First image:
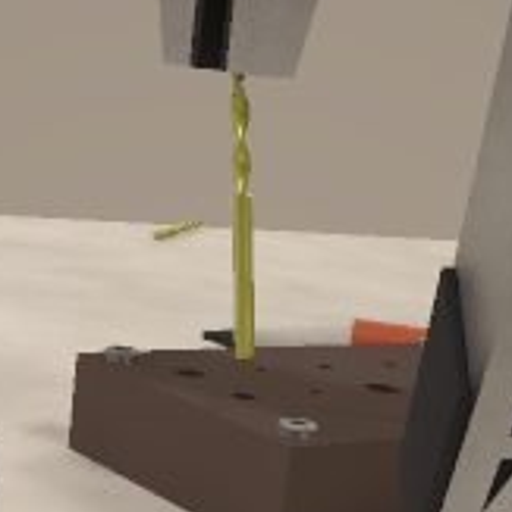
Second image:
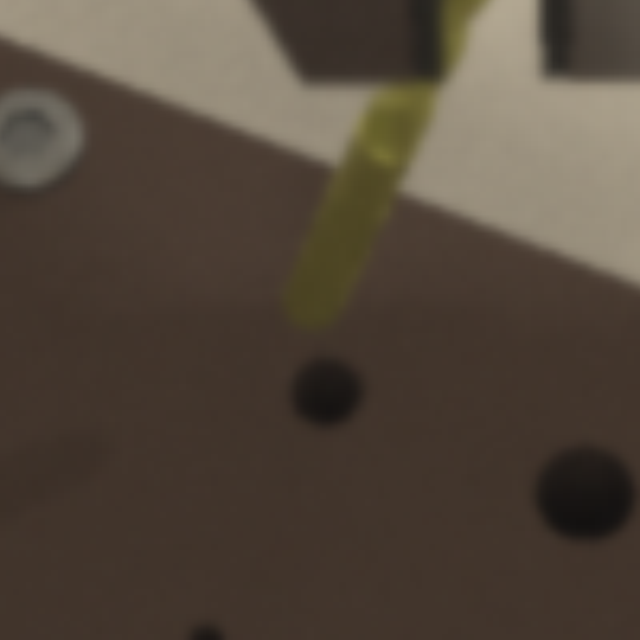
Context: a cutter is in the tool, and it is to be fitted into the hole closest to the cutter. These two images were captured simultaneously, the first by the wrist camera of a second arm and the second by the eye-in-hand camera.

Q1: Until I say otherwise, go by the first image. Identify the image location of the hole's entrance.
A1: (245, 396)
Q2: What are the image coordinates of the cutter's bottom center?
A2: (245, 359)
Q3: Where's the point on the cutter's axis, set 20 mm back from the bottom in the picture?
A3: (242, 228)
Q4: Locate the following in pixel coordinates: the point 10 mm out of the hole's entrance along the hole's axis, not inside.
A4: (253, 333)
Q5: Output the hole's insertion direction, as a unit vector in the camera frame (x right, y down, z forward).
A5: [-0.12, 0.94, 0.32]
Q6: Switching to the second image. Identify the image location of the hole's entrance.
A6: (324, 388)
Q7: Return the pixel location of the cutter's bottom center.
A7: (311, 303)
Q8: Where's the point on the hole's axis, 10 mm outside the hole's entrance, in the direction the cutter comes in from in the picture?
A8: (315, 319)
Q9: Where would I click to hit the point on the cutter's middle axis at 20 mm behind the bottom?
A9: (373, 166)
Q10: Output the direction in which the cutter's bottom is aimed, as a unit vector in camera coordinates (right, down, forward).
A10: [-0.20, 0.40, 0.90]
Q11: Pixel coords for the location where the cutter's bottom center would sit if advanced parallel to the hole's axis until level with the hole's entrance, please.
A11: (317, 346)
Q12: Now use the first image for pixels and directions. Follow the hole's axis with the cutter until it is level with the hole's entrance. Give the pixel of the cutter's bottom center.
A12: (240, 398)
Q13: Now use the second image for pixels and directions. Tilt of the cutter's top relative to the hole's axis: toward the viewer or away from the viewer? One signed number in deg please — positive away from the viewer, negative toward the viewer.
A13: -5
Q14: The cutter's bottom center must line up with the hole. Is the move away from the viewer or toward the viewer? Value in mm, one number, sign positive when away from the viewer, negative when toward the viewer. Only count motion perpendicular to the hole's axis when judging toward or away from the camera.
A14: -2.4
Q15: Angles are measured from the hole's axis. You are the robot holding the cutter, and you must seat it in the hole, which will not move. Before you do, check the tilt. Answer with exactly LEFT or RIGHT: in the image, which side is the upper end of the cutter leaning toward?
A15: RIGHT
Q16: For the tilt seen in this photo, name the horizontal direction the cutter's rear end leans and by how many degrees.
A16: Right, 11°
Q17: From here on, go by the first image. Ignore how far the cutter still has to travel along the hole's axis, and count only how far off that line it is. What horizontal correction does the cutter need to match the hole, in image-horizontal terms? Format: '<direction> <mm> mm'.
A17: right 0.7 mm
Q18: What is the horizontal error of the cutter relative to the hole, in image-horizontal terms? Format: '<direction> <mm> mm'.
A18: left 0.7 mm
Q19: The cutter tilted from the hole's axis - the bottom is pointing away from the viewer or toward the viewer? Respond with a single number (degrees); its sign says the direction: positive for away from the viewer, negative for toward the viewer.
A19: -8
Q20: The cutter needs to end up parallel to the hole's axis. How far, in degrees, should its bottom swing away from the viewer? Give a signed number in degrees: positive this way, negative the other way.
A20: 8
